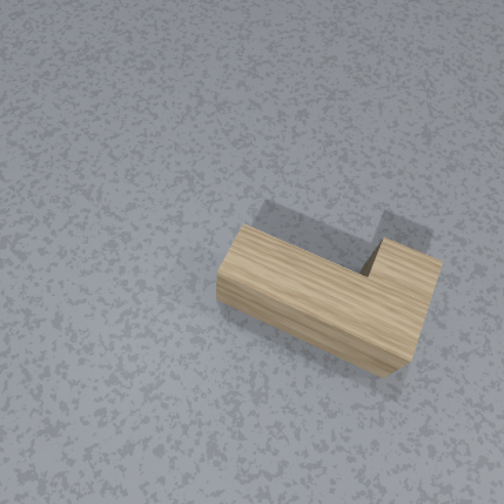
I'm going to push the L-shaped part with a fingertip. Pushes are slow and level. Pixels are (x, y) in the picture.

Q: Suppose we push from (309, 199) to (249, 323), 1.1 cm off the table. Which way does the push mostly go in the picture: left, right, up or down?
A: down

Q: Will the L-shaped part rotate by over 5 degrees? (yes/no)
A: yes
